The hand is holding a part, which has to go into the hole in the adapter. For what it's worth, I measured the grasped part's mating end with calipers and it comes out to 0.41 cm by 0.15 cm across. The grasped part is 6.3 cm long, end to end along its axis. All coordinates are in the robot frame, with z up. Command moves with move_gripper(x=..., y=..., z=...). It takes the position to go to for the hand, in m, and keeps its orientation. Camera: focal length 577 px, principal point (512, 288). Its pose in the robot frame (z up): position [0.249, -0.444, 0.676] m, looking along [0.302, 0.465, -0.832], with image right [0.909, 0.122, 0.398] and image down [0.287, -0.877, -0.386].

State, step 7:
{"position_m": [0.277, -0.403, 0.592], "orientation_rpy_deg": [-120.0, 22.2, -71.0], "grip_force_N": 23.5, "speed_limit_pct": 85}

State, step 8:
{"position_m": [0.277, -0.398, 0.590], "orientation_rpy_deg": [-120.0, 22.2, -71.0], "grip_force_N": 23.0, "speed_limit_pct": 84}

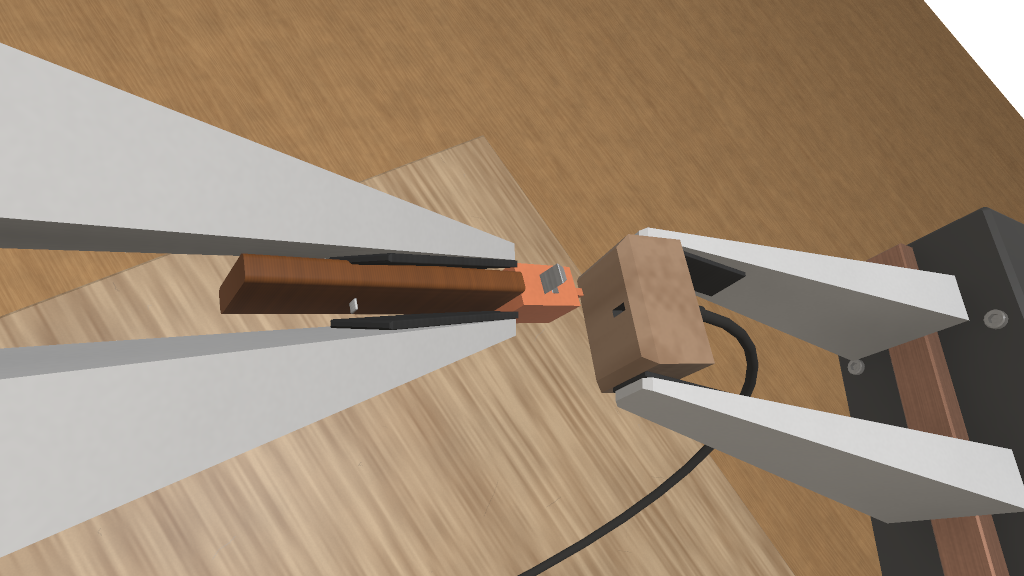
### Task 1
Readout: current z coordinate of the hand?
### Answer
0.590 m

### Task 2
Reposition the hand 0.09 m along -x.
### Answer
move_gripper(x=0.187, y=-0.398, z=0.590)

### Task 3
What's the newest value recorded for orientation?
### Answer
[-120.0, 22.2, -71.0]

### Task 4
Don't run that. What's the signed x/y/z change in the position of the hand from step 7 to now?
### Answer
[0.000, 0.005, -0.002]

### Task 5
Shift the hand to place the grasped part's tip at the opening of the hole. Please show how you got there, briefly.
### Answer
Now at [0.277, -0.398, 0.590]
Move by [0.012, 0.002, -0.003]
x: 0.277 + 0.012 = 0.289
y: -0.398 + 0.002 = -0.396
z: 0.590 - 0.003 = 0.587
=> move_gripper(x=0.289, y=-0.396, z=0.587)
